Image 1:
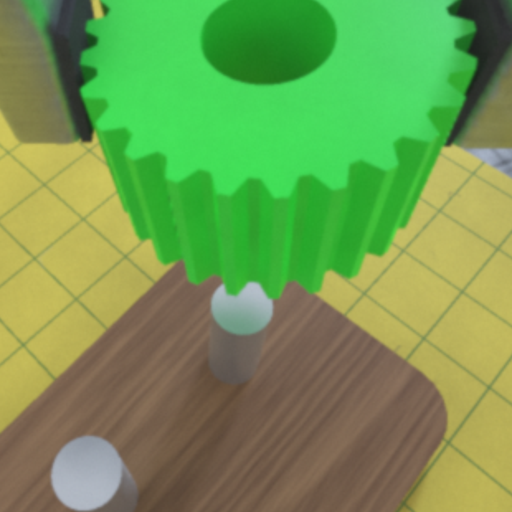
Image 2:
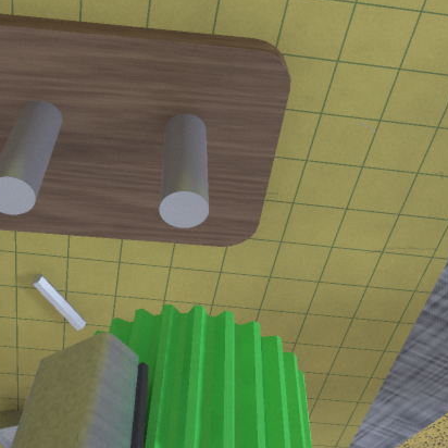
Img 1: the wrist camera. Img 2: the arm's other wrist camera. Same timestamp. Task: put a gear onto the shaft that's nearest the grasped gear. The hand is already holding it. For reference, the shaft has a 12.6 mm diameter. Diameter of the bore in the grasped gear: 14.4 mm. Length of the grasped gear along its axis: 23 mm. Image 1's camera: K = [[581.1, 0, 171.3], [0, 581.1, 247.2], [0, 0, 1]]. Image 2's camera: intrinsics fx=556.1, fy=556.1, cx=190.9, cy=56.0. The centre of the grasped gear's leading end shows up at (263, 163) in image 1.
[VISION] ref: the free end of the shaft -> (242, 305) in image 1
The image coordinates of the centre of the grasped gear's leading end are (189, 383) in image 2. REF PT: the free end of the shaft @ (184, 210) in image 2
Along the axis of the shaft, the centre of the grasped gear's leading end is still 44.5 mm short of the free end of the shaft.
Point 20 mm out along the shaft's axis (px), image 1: (249, 258)
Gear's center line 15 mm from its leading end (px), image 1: (265, 86)
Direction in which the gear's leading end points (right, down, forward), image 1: [0.12, 0.47, 0.87]
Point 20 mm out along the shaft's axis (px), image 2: (183, 275)
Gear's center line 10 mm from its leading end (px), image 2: (185, 441)
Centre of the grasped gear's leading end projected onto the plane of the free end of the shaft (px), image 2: (190, 207)
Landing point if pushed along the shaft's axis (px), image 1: (242, 298)

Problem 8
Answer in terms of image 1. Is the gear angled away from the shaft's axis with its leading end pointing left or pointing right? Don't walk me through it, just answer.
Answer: Right

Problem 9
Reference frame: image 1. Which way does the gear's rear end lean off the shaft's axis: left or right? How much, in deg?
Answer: 4° left

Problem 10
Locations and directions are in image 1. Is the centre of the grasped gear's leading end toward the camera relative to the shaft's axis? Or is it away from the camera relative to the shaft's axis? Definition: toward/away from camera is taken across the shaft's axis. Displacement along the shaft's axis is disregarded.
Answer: Away

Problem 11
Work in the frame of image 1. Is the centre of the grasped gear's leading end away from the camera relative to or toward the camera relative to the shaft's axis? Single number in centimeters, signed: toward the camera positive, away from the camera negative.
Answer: -0.18

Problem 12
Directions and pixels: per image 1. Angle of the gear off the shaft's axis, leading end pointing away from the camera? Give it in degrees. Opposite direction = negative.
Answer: 2

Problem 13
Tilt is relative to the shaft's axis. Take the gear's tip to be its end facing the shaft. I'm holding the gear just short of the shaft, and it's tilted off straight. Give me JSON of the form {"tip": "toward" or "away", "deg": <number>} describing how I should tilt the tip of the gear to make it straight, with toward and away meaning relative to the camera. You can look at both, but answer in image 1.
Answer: {"tip": "toward", "deg": 2}

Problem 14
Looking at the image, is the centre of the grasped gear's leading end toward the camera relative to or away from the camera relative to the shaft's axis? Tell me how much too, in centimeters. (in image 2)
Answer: 0.09 cm toward
